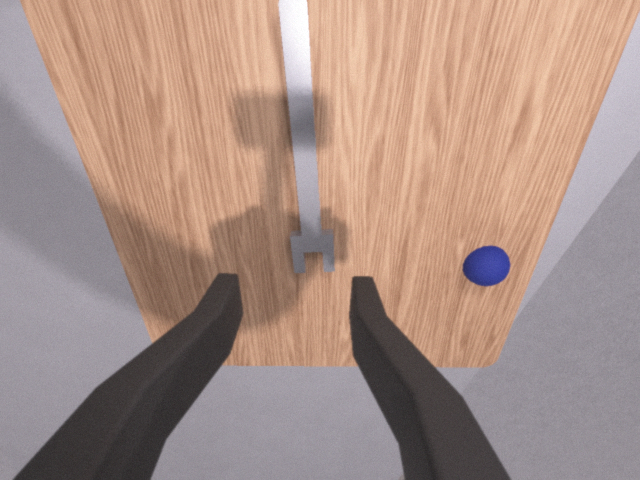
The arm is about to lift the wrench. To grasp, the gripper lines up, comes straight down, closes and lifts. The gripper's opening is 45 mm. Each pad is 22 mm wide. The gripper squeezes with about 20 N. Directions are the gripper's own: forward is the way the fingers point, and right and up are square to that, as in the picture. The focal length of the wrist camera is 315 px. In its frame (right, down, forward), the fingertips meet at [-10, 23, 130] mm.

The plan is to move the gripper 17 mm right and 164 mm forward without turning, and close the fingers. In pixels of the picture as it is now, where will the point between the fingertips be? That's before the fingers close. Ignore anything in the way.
[330, 173]

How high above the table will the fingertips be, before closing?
2 mm

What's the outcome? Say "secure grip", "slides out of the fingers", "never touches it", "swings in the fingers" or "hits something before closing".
hits something before closing

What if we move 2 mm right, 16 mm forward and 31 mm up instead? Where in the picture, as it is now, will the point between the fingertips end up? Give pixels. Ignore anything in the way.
[302, 212]

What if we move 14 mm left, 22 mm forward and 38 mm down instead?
[274, 324]

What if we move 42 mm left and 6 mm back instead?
[187, 304]

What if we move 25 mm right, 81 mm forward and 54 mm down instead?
[341, 281]

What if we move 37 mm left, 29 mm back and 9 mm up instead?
[172, 329]

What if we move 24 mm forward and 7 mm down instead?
[300, 274]

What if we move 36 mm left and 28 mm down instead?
[218, 343]

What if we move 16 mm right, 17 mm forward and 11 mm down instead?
[331, 291]
